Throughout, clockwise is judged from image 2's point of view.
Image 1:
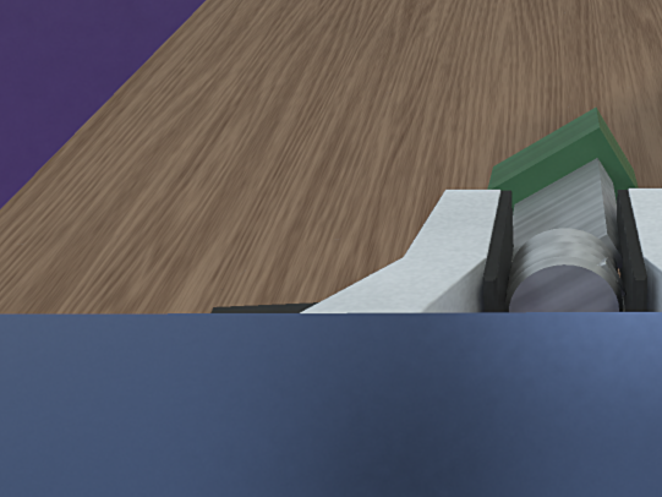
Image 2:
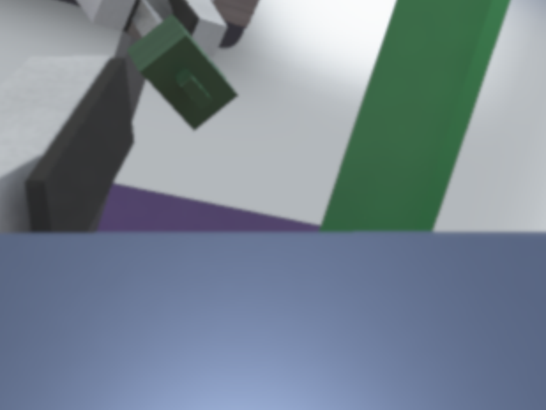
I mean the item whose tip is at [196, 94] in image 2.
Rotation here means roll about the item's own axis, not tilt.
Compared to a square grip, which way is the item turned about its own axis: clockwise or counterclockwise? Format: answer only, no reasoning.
Clockwise
